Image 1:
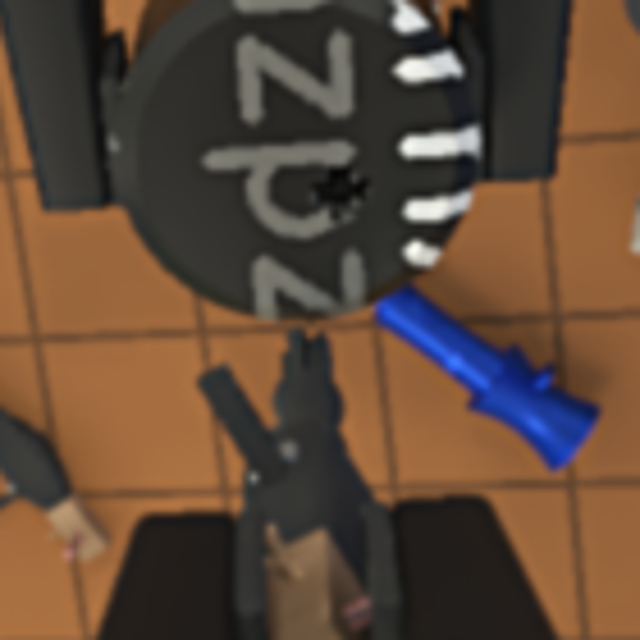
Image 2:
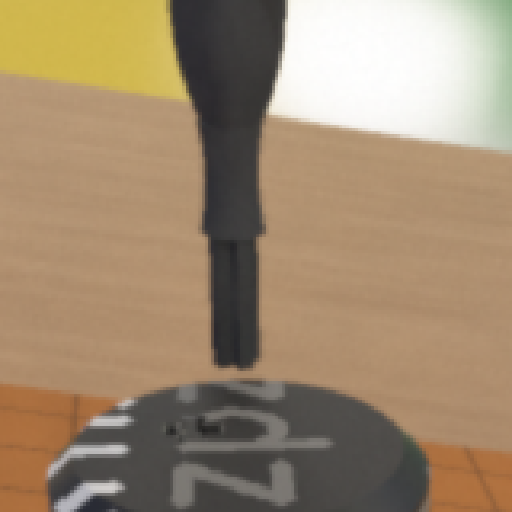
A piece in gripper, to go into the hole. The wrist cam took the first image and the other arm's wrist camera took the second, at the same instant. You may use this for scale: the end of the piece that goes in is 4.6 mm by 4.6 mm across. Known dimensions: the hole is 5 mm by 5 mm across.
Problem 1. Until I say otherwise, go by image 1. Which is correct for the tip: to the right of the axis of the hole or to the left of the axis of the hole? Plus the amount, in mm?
4.6 mm left
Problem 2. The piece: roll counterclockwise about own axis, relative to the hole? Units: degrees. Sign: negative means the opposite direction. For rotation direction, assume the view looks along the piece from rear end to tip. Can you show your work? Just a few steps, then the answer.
Across its tip, its midline runs from (284, 359) to (327, 336)
Matched to the hole, that would run from (281, 349) to (330, 346)
So it's rolled about 26° counterclockwise
=> 26
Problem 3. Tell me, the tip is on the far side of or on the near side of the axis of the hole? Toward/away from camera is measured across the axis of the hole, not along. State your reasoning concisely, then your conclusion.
Image 1: tip at (306, 348), hole at (341, 192)
Image 2: tip at (236, 362), hole at (193, 428)
Let g be the gap along the axis, d the offset away from image 1's camera, and s the offset to the right in image 1
s ≈ -4.6 mm
In image 1 it looks 13.9 mm out along the axis: 0.3 g + 0.95 d + 0.04 s = 13.9
In image 2 it looks 6.3 mm out along the axis: 0.91 g + 0.42 d = 6.3
Solving: g = 0.1 mm, d = 14.8 mm
=> far side
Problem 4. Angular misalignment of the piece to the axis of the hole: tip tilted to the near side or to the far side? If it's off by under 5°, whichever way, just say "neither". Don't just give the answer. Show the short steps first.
If it were straight, the piece would be seen about 22° from end-on
It's seen about 21° from end-on
Its rear end leans 22 - 21 = 1° to the near side, so its tip points to the far side
=> neither
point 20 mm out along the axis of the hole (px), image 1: (351, 265)
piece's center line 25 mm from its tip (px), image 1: (311, 456)
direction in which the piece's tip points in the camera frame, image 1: [0.02, -0.28, 0.96]
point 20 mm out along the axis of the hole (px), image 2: (183, 215)
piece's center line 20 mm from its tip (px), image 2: (231, 168)
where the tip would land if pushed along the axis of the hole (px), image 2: (236, 364)
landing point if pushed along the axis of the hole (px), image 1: (305, 347)
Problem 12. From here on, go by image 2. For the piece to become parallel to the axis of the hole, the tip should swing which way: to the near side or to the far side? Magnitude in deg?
1° to the near side
